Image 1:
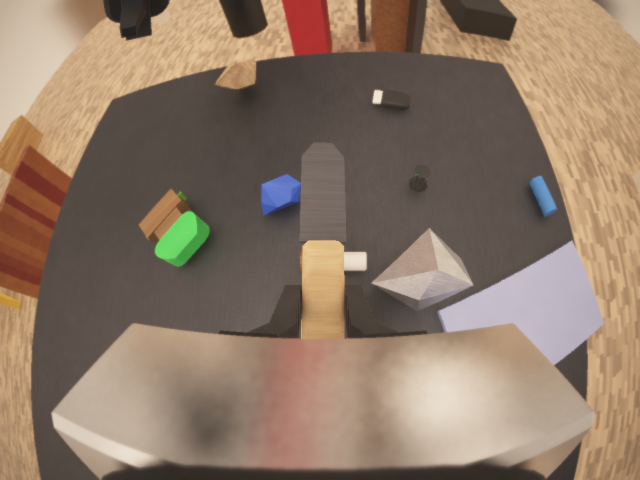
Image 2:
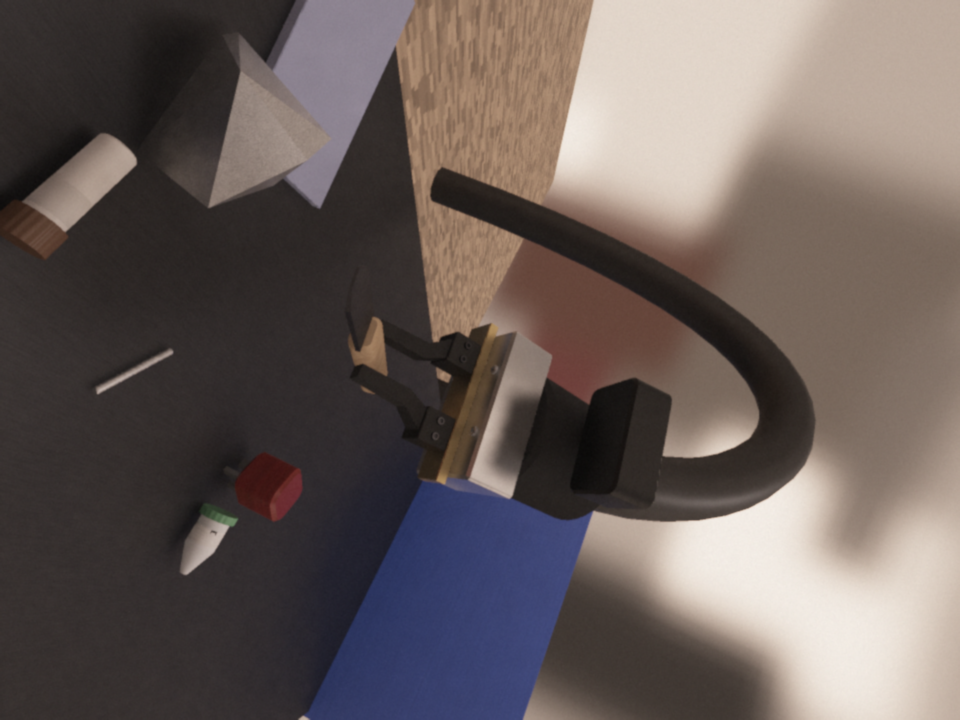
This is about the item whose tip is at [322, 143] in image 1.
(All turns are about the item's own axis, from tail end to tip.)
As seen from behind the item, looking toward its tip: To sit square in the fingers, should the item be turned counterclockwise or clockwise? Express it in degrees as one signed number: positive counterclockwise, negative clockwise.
5
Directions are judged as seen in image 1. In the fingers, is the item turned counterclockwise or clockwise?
Clockwise
